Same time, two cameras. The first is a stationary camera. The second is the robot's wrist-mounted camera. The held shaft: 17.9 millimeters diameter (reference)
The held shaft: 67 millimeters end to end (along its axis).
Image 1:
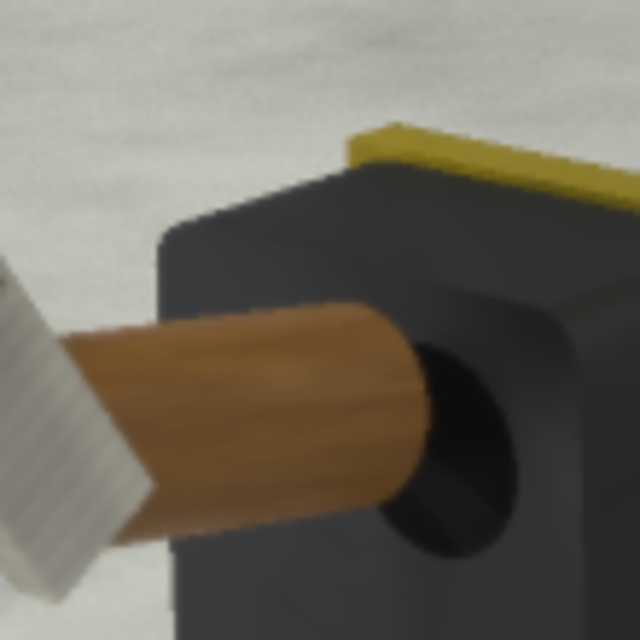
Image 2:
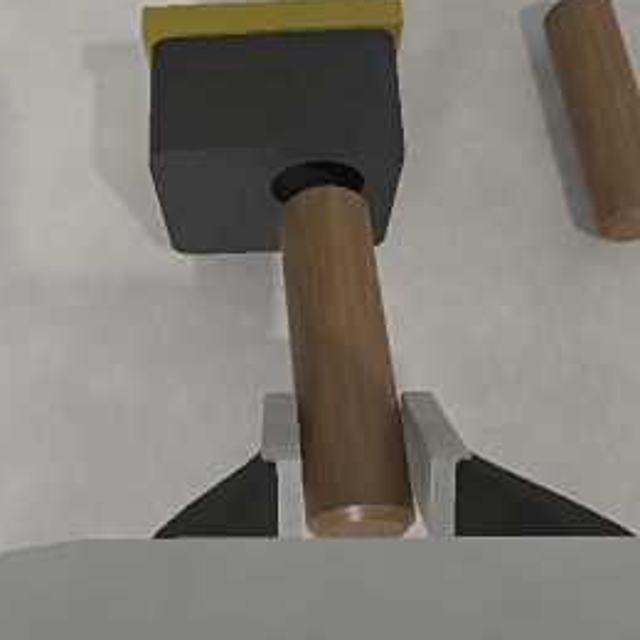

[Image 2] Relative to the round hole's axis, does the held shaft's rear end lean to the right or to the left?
right
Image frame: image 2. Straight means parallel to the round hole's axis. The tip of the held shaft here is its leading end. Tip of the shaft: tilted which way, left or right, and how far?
3° to the left
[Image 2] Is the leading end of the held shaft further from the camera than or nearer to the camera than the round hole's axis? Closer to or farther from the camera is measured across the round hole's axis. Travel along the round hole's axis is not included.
nearer
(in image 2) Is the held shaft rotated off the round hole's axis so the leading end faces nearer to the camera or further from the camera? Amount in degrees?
further, 10 deg
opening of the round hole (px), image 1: (433, 451)
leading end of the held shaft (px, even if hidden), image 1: (361, 403)
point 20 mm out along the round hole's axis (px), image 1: (276, 511)
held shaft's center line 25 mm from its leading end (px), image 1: (166, 430)
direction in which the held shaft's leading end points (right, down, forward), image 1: [0.70, -0.05, 0.71]
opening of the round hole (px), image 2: (317, 186)
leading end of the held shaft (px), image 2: (322, 209)
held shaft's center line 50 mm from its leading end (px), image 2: (350, 437)
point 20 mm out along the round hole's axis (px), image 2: (321, 272)
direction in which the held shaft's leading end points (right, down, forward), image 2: [-0.05, -0.86, 0.50]
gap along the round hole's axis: 9.3 mm
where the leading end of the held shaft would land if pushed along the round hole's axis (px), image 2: (319, 168)
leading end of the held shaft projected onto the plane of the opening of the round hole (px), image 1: (433, 376)
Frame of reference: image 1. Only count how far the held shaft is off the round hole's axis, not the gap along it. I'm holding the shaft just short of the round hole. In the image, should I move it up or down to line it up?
down
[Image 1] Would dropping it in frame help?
Yes
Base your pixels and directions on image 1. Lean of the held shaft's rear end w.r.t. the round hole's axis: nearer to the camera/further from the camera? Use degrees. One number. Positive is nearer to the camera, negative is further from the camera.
+7
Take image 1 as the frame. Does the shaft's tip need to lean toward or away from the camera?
It needs to lean toward the camera.
